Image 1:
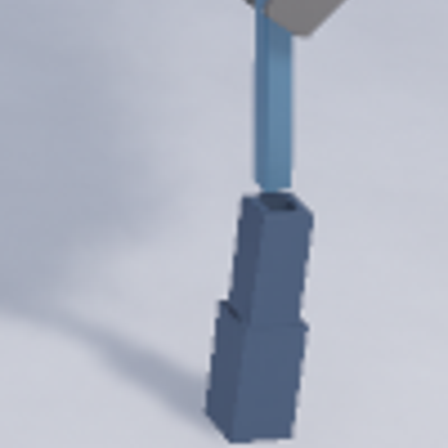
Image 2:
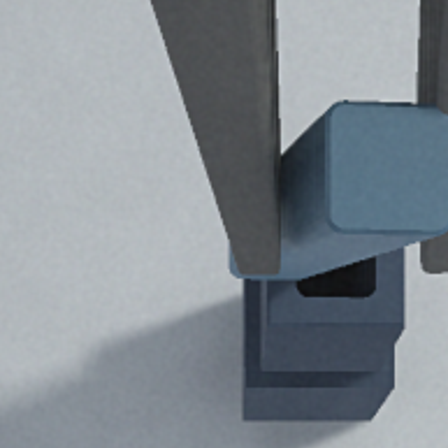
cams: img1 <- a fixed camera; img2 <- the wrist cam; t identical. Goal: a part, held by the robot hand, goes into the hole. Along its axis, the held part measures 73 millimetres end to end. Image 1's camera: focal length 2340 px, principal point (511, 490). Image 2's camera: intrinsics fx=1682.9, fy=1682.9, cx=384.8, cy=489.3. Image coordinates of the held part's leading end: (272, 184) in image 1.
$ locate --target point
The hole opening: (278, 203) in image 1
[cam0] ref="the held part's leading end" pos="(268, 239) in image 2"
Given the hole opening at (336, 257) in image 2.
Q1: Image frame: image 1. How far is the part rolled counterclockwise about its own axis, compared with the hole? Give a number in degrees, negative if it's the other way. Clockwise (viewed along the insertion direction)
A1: 0
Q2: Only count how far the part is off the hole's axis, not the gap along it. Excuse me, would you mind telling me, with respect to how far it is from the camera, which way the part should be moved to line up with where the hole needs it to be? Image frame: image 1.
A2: Nearer the camera
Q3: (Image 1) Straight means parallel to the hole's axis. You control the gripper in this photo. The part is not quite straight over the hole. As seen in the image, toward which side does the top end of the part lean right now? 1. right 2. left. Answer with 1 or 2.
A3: 2
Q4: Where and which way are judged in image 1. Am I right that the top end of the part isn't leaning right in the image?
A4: Yes
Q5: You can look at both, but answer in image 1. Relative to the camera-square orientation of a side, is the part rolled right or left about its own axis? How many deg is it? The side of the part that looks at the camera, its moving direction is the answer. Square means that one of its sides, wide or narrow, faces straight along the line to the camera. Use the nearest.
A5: Hard to tell from this view: probably between 11 degrees left and 56 degrees right. I'd look again from closer, or from another side.
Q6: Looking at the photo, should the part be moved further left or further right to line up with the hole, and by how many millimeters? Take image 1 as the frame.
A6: Further right, 2.1 mm
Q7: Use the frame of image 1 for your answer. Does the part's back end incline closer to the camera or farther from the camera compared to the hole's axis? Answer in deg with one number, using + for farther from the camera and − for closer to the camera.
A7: -9
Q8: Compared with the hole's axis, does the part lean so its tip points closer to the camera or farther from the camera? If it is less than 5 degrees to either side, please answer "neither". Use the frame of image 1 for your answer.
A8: Farther
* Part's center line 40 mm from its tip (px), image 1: (274, 52)
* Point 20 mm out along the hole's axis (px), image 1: (287, 134)
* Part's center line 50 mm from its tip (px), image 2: (338, 198)
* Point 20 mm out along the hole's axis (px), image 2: (349, 213)
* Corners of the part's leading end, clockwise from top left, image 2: (228, 198), (308, 200), (307, 280), (228, 278)
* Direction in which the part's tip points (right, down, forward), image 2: [-0.18, -0.08, 0.98]
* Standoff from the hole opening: 2.4 mm
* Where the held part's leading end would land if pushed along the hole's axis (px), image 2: (268, 244)
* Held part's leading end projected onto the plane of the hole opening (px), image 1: (271, 192)
